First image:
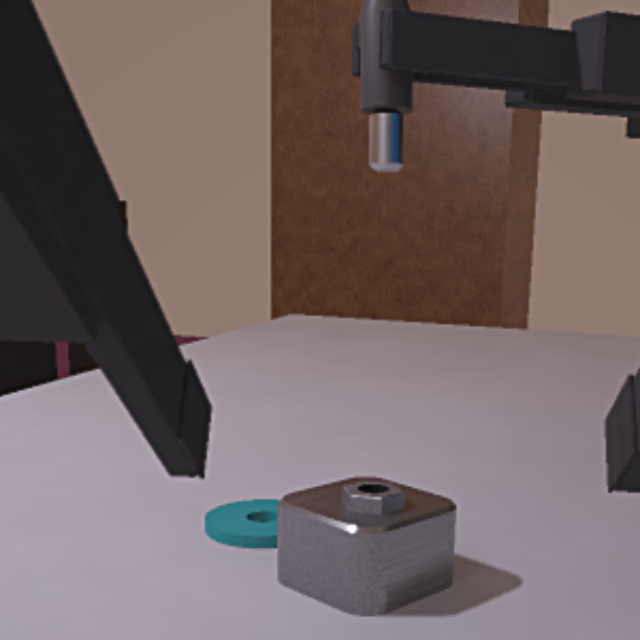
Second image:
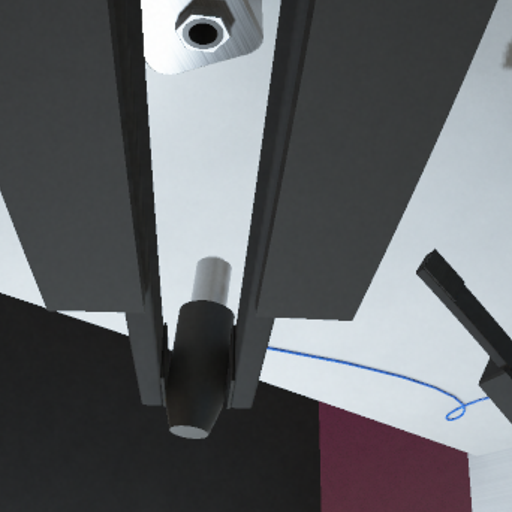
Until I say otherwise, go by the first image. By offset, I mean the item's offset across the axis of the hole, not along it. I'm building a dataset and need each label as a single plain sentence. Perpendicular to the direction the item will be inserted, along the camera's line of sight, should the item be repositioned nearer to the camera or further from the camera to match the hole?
It should be repositioned further from the camera.

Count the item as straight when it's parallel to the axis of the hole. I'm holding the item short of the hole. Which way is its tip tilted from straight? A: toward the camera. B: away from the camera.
A

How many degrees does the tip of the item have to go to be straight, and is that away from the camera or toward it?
6°, away from the camera

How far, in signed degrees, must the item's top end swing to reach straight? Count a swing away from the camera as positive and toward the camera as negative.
-6°

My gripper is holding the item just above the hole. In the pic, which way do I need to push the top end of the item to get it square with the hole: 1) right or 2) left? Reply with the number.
1

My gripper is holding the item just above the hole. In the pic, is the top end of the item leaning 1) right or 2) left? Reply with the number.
2

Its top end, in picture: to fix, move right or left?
right

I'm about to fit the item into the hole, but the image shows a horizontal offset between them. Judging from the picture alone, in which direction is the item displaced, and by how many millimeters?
Right, 1.1 mm.

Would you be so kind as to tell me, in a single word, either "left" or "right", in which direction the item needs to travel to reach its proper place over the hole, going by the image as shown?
left

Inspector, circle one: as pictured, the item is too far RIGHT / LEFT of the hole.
Right
